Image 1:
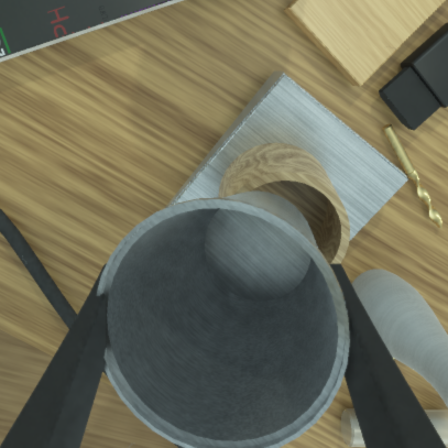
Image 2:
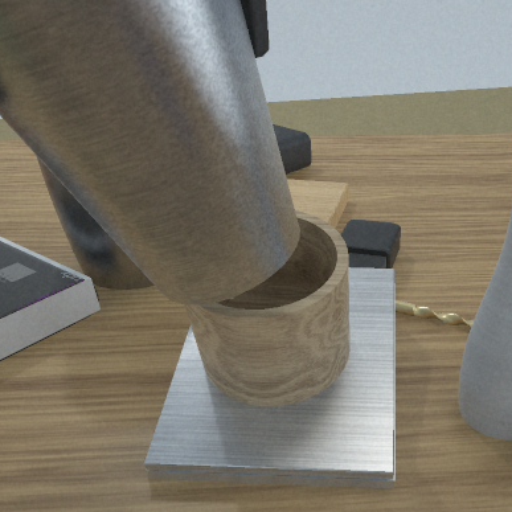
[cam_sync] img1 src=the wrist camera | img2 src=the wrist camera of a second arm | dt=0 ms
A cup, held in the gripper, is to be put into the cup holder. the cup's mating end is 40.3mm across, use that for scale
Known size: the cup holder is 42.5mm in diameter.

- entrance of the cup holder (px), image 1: (283, 234)
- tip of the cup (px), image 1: (257, 247)
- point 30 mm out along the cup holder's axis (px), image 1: (293, 276)
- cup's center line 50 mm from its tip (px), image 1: (233, 295)
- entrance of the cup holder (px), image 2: (262, 257)
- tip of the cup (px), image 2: (228, 252)
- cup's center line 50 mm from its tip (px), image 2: (123, 57)
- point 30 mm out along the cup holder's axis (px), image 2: (246, 159)
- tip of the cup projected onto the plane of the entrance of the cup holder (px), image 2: (232, 274)
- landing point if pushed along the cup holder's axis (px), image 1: (256, 238)

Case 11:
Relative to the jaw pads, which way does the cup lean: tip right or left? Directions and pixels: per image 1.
right

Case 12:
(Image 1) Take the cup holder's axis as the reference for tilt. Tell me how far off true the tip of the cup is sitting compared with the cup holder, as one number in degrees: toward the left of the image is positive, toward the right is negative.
-9°

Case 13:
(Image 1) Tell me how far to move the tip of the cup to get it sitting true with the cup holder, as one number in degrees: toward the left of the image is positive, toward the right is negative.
9°

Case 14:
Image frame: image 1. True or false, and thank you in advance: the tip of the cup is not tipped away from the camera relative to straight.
False

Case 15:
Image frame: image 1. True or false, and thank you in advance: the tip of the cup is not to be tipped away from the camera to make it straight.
True
